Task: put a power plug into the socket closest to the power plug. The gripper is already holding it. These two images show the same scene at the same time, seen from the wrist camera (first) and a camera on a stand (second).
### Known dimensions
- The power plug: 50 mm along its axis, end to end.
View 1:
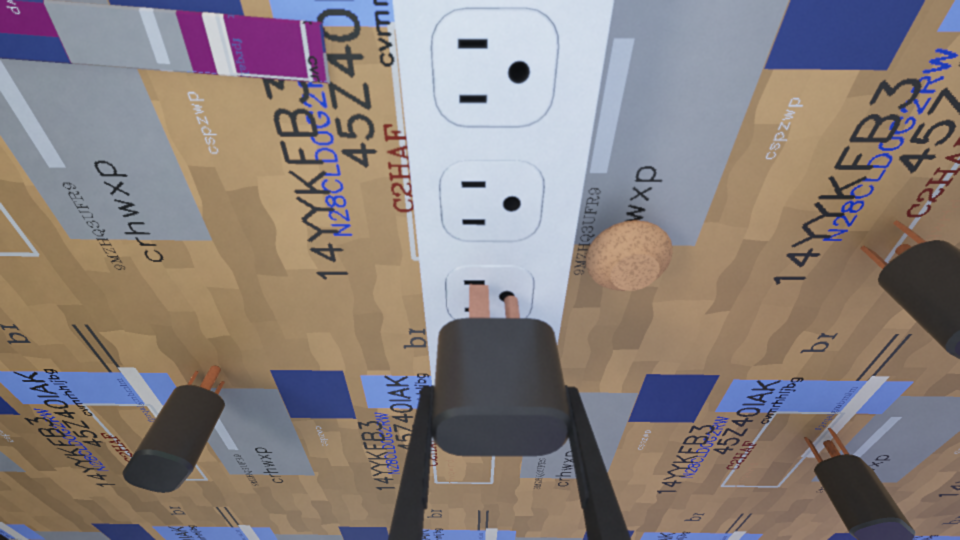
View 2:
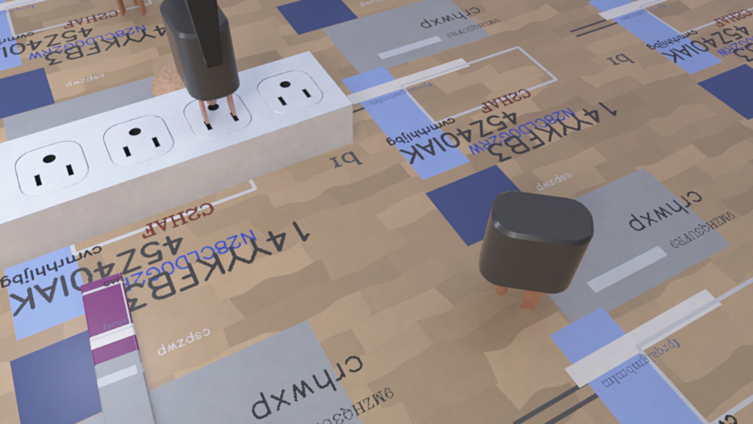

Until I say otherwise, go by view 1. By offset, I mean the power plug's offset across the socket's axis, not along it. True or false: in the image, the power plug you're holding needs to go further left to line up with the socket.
True
